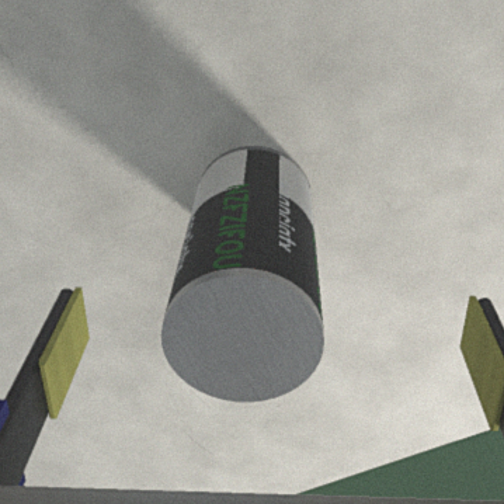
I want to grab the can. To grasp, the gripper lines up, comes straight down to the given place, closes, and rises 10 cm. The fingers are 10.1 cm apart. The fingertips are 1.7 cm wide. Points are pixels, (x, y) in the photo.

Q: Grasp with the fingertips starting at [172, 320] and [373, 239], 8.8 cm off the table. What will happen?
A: It's held firmly, and lifts cleanly.
